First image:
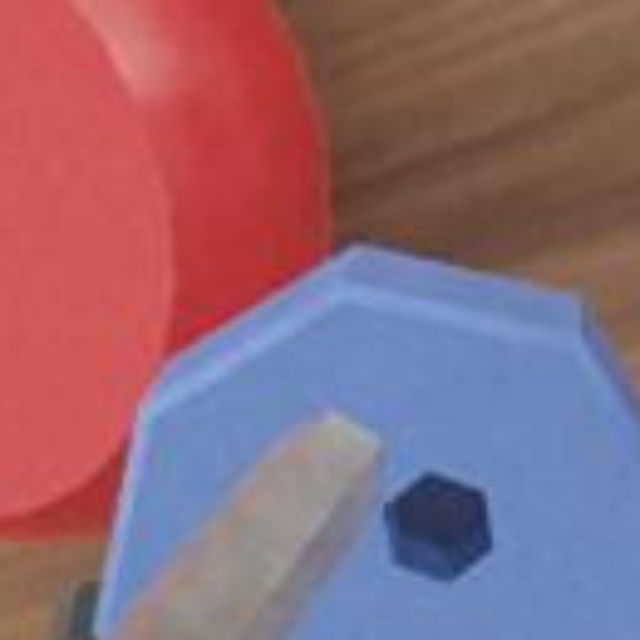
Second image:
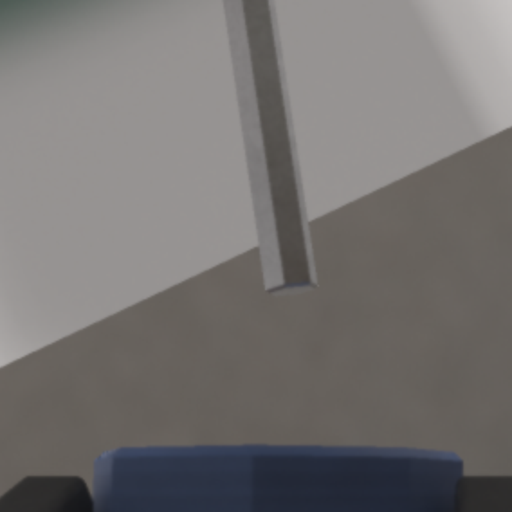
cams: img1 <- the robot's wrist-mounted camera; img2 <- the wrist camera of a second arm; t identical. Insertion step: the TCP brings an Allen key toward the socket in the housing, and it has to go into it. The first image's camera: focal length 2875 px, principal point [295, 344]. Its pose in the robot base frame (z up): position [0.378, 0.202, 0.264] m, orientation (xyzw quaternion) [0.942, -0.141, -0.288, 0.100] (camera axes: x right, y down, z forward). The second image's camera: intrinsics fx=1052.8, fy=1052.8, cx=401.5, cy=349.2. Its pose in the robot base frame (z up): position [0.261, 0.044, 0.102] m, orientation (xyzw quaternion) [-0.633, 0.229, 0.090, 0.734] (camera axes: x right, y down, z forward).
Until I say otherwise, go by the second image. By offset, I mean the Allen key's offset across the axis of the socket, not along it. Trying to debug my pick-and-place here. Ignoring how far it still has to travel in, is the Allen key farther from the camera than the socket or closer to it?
Farther
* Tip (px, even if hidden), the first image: [333, 465]
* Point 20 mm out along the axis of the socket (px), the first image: [426, 615]

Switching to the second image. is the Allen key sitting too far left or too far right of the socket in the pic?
too far left

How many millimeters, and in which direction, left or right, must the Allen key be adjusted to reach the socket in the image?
3 mm, right
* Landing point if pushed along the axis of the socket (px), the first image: [357, 389]

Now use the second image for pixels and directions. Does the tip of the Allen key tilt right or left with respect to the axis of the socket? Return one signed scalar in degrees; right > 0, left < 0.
9

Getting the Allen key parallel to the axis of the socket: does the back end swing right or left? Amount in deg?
9° right
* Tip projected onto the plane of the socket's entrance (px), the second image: [290, 456]
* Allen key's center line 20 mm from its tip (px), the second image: [270, 141]

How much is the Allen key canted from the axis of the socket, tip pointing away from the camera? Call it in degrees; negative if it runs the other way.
1
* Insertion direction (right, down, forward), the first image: [0.09, -0.20, 0.98]
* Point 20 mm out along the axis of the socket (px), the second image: [314, 284]
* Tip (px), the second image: [292, 291]
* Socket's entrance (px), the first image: [438, 528]

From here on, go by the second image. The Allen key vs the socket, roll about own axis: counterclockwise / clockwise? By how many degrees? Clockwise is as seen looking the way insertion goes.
10° clockwise

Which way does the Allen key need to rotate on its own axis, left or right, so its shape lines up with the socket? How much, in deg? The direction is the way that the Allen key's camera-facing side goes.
10° right
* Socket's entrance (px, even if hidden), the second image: [312, 453]

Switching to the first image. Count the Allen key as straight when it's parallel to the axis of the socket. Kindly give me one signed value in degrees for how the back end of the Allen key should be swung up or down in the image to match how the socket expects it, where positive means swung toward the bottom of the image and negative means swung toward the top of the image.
-3°

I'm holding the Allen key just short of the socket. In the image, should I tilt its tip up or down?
Down
